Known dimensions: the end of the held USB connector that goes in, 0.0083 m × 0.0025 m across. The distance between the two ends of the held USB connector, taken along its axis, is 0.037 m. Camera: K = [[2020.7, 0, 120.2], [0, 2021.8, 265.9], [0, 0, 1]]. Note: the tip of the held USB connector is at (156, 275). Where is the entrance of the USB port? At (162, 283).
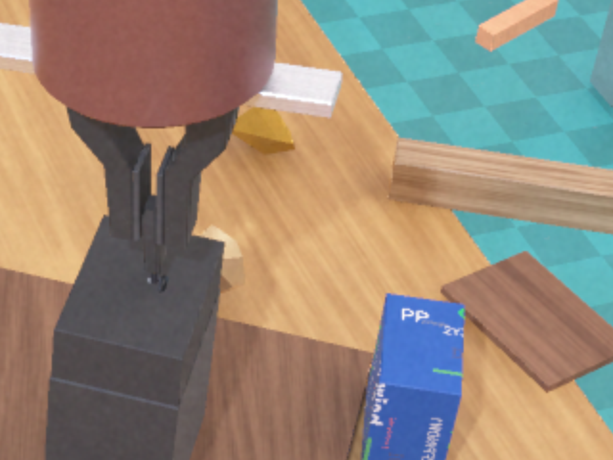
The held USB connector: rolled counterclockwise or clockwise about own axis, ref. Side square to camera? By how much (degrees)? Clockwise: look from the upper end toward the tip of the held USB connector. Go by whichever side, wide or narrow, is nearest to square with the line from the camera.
Hard to tell from this view: somewhere between 24° clockwise and 5° counterclockwise. I'd look again from closer, or from another side.

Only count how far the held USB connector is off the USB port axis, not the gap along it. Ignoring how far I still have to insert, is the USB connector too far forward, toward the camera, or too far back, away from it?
It's too far back.

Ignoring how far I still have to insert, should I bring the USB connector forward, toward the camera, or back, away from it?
I should bring it forward.

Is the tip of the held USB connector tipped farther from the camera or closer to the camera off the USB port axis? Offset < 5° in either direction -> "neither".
Farther

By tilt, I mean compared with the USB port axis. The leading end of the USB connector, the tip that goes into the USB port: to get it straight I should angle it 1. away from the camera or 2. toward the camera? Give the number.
2

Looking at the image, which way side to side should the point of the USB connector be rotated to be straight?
Left

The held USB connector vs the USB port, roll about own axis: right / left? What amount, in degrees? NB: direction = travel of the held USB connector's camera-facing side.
Unclear from this view: probably between 8° left and 20° right. A closer look or another angle would help.

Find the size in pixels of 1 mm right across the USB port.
2.9

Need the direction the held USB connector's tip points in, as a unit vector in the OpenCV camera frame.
[0.06, 0.65, 0.75]

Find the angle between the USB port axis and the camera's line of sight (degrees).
48°

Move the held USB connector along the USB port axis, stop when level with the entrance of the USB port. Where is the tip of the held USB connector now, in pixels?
(156, 279)
